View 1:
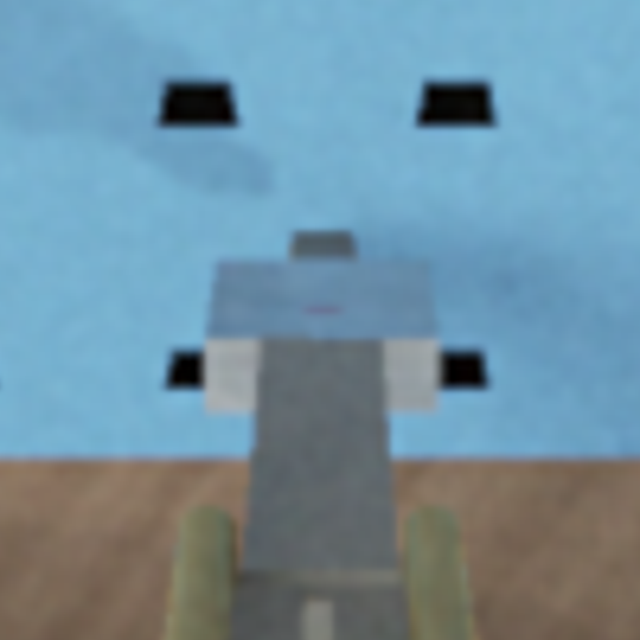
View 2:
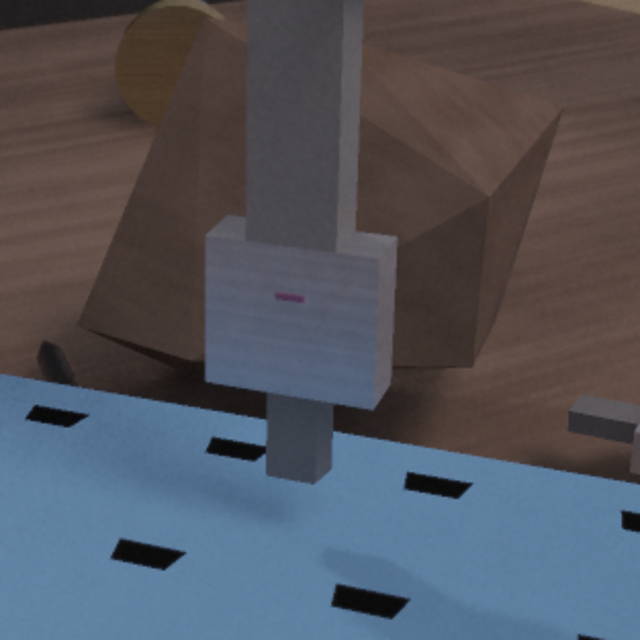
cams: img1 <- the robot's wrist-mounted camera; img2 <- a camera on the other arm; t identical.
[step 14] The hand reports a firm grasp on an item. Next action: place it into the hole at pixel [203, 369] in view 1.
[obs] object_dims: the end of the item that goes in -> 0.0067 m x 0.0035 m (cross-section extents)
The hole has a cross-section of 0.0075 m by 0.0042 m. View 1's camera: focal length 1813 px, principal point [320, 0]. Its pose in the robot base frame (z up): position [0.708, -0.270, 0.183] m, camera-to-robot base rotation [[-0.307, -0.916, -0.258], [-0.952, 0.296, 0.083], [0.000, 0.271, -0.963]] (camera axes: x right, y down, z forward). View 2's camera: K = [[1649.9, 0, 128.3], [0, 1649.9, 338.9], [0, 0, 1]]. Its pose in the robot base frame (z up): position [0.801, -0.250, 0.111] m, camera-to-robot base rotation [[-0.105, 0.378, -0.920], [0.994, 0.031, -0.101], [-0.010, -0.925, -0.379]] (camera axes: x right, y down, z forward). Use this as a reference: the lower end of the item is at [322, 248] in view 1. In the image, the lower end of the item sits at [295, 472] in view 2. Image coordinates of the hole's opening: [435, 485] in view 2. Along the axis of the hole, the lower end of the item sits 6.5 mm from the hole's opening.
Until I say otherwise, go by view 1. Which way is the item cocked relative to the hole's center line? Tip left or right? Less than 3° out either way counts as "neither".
neither

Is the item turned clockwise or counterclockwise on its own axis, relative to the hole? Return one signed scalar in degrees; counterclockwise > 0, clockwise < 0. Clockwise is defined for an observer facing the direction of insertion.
0

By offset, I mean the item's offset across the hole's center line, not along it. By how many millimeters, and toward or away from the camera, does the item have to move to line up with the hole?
16.1 mm away from the camera.

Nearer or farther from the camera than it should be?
nearer

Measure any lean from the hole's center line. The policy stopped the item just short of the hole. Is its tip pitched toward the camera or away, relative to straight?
Its tip is pitched away from the camera.

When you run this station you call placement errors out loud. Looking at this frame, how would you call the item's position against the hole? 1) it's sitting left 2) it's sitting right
2

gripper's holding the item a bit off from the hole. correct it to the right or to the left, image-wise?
to the left
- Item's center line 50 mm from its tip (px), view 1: [320, 539]
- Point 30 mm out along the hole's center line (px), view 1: [179, 545]
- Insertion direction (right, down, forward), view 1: [0.00, -0.27, 0.96]
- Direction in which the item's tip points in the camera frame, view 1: [0.00, -0.23, 0.97]
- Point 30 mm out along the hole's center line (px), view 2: [452, 229]
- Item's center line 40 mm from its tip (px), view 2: [303, 101]
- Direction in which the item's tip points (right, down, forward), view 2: [0.02, 0.91, 0.41]
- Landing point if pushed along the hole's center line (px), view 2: [294, 527]
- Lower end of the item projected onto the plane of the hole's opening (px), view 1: [322, 220]

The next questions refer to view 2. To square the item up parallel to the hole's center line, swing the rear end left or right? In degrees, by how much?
0°

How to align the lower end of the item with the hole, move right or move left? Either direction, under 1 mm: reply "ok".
Right
